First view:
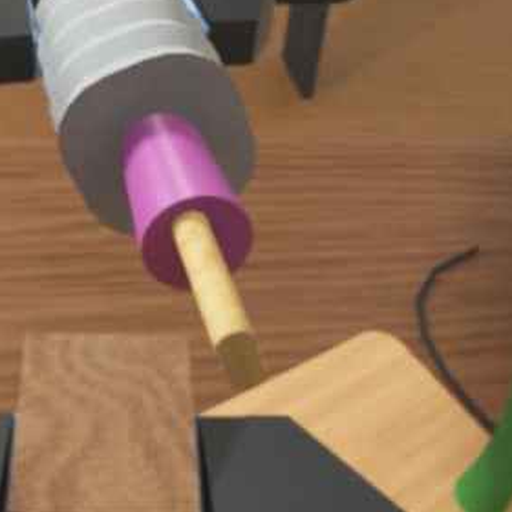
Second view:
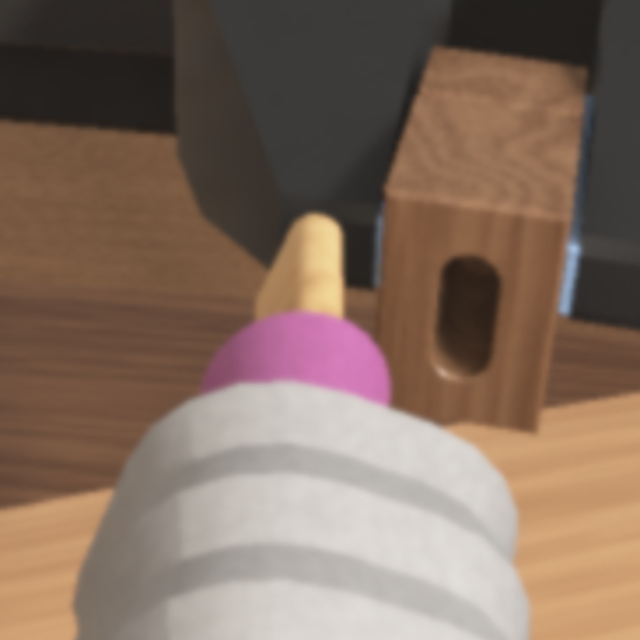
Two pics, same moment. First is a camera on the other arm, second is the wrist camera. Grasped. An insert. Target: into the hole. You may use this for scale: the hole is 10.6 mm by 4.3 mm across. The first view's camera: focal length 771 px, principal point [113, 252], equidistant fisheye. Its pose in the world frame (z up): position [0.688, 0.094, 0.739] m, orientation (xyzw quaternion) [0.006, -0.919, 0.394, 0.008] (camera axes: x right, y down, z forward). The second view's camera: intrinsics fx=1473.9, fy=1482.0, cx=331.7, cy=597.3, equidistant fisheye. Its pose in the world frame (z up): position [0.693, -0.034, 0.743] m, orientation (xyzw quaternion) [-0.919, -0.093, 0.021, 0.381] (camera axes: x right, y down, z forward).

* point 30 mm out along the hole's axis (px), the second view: [402, 607]
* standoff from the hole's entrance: 1.7 mm
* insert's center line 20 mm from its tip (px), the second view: [292, 446]
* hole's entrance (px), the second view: [465, 319]
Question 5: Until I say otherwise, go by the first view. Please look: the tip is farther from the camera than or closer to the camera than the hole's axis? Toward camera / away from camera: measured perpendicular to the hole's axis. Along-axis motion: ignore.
closer
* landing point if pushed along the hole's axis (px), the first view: [244, 378]
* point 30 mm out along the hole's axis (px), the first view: [108, 186]
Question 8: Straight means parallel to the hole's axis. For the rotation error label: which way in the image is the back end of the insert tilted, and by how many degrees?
Left, 11°
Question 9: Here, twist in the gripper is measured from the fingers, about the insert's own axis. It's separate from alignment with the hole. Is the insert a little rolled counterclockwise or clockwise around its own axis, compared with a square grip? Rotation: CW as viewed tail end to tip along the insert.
clockwise
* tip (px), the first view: [242, 362]
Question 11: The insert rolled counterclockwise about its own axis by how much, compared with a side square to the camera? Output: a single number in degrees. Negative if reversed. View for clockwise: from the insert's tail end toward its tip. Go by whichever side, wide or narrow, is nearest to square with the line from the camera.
-1
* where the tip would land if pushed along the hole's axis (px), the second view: [302, 256]
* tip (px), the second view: [297, 268]
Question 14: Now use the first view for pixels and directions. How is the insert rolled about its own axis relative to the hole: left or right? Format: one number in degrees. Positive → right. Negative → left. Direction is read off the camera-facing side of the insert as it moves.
-22
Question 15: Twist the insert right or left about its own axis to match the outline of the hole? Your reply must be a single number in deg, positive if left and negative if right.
-22
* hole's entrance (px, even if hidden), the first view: [105, 400]
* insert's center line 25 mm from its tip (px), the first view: [174, 185]
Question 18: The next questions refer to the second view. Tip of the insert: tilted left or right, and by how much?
Left by 11°
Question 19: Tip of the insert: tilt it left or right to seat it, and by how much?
Right by 11°
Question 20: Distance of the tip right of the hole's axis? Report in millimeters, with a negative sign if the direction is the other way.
-12.5
